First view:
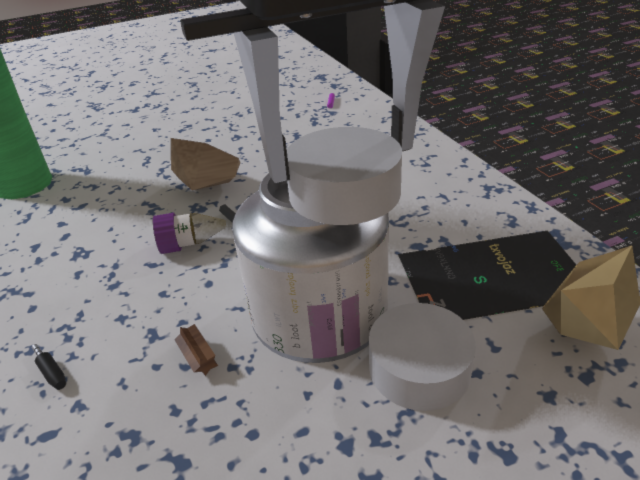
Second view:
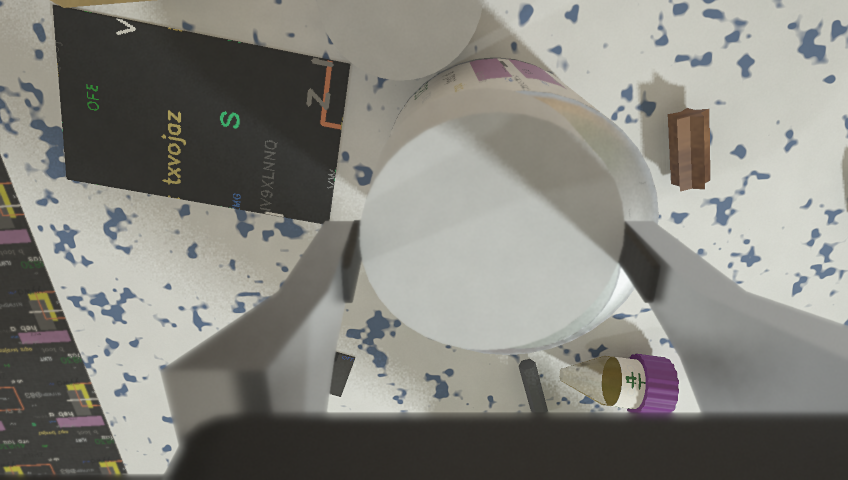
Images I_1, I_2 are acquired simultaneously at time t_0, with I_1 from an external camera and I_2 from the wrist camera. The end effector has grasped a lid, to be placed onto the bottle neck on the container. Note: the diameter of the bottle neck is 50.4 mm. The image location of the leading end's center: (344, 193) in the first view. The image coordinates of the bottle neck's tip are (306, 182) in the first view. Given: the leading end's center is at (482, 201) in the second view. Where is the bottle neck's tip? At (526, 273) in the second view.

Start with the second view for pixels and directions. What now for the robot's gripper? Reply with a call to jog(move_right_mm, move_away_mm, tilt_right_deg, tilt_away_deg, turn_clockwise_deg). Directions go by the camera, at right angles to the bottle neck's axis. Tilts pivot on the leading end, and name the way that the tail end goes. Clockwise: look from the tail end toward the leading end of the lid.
jog(5.5, 24.1, 1, -1, 0)
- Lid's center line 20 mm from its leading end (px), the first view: (343, 157)
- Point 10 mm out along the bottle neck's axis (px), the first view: (305, 165)
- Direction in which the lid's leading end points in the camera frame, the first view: [0.06, 0.80, 0.60]
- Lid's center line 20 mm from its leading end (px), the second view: (489, 237)
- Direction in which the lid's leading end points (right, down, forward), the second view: [0.01, -0.44, 0.90]
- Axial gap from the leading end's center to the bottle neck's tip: 1.9 mm
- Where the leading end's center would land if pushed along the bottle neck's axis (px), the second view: (481, 199)
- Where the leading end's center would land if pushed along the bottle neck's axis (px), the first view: (344, 196)
